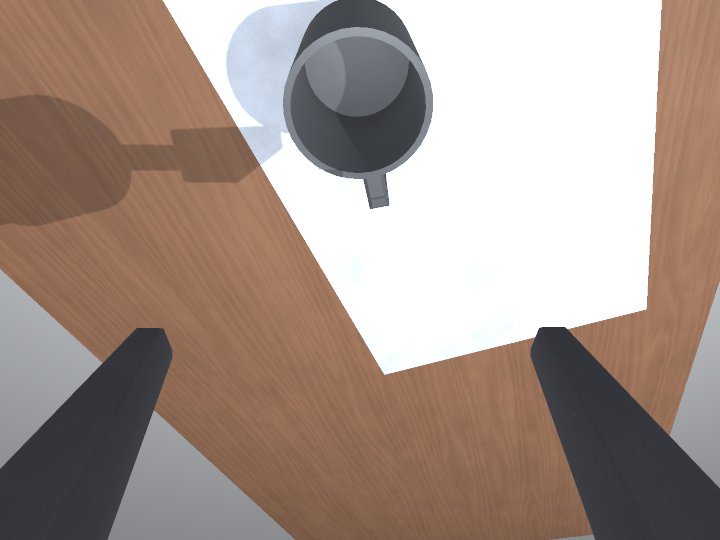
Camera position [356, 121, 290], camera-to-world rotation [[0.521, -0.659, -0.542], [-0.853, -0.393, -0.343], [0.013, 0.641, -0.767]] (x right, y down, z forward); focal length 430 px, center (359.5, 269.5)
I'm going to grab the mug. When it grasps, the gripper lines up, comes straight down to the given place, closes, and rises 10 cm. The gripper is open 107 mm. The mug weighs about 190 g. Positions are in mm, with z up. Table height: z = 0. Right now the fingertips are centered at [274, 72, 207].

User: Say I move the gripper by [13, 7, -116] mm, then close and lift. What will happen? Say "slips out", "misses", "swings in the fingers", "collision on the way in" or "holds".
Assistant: misses

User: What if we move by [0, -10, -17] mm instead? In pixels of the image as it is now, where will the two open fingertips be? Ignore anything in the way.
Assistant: [214, 310] and [538, 309]

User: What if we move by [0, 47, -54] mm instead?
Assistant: [81, 176] and [389, 177]

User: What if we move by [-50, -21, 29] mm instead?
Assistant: [159, 523] and [494, 519]

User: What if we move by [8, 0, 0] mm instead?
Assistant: [176, 323] and [554, 322]

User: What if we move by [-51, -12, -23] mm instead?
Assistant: [181, 378] and [444, 377]

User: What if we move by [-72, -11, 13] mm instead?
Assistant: [132, 489] and [423, 487]

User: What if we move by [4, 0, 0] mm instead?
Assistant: [172, 331] and [545, 330]

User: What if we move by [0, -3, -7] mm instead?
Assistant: [184, 325] and [533, 324]
